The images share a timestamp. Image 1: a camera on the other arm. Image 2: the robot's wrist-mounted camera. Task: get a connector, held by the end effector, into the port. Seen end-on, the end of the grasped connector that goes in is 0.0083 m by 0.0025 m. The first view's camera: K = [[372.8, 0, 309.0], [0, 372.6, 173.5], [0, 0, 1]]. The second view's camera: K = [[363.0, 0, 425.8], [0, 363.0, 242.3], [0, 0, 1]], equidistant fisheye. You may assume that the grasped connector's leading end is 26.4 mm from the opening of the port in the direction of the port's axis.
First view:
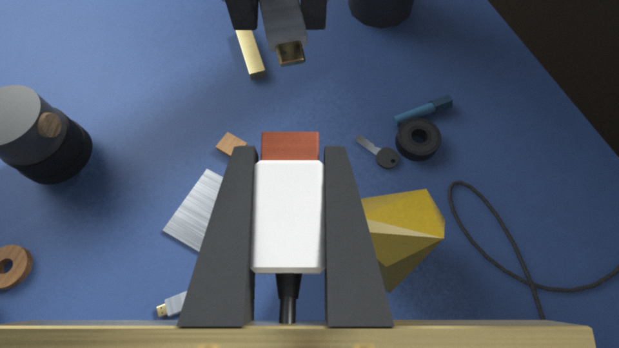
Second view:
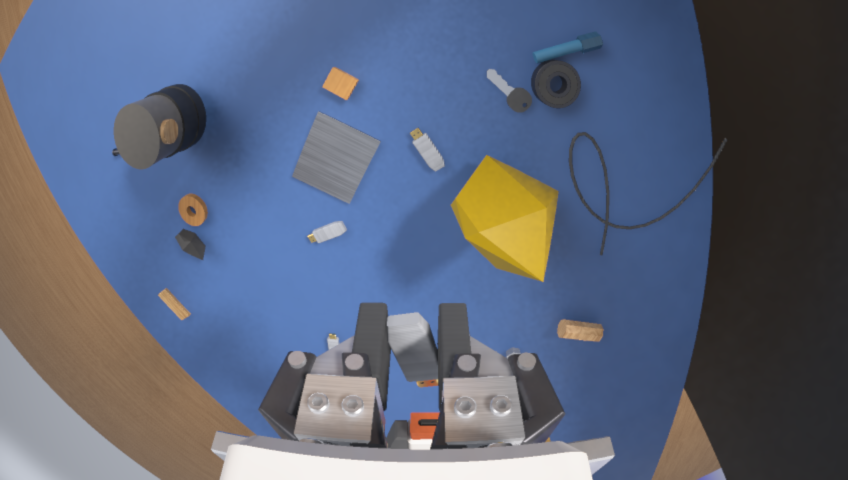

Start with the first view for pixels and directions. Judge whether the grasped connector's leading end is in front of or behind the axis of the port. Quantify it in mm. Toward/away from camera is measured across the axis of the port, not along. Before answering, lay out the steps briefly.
The first view: tip at (292,63), port at (290,138)
The second view: tip at (429,383), port at (429,422)
Let g be the gap along the axis, d the offset away from the first view's camera, and s the offset to the right in the first view
s ≈ 0.2 mm
In the first view it looks 22.9 mm out along the axis: 0.93 g - 0.38 d = 22.9
In the second view it looks 13.9 mm out along the axis: 0.39 g + 0.92 d + 0.08 s = 13.9
Solving: g = 26.2 mm, d = 4.0 mm
Answer: Behind, 4.0 mm
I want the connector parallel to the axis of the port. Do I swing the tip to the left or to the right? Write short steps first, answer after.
Tip at (292,63)
20 mm back along its center line: (280,10)
If it were straight, that would be at (293,9)
The difference has a component of 12.5 px to the left
At about 3.12 px/mm, that's 12.5 / 3.12 = 4.0 mm
Its rear end leans asin(4.0 / 20) = 12° that way, so its tip points to the right
Answer: Left
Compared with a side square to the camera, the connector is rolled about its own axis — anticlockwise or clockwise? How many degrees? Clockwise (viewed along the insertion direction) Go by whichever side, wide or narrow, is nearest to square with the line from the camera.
Anticlockwise, 4°
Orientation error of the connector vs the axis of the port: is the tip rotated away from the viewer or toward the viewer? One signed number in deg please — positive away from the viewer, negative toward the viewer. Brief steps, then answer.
Tip at (292,63)
20 mm back along its center line: (280,10)
If it were straight, that would be at (293,9)
The difference has a component of 0.8 px away from the viewer
At about 2.21 px/mm, that's 0.8 / 2.21 = 0.4 mm
Its rear end leans asin(0.4 / 20) = 1° that way, so its tip points toward the viewer
Answer: -1
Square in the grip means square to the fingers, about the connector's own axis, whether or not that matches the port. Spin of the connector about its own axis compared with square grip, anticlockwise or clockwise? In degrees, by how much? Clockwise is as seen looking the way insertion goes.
0°
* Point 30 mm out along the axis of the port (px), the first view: (292,45)
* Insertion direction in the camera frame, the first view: [0.00, 0.96, -0.29]
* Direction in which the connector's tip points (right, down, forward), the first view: [0.20, 0.94, -0.29]
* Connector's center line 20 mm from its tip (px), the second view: (416,353)
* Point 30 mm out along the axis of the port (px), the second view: (429,388)
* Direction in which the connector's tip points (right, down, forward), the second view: [0.20, 0.77, 0.61]
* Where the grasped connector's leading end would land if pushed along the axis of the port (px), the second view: (428,414)
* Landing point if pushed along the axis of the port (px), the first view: (291,143)
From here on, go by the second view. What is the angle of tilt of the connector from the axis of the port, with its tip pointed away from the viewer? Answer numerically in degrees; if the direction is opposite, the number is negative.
0
